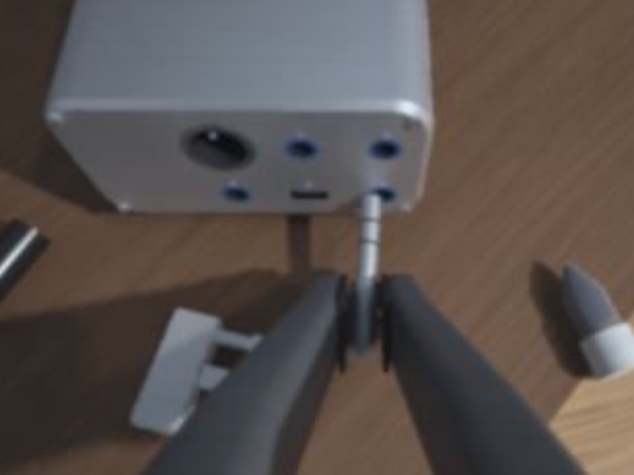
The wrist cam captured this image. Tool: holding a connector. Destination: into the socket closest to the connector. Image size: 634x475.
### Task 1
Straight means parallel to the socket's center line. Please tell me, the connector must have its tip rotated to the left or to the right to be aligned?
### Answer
To the left.

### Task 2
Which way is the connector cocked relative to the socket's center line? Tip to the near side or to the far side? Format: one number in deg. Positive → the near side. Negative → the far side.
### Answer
8.6

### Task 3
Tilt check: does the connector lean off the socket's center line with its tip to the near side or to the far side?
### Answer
near side

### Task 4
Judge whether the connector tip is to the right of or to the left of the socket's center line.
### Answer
left

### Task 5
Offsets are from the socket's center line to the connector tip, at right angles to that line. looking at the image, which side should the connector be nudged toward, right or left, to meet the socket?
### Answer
right
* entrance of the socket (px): (382, 195)
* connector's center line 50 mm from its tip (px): (362, 344)
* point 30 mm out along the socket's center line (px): (383, 276)

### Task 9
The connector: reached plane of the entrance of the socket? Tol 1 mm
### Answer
yes
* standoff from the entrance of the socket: 0.5 mm
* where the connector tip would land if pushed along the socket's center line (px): (371, 195)
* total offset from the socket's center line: 3.6 mm
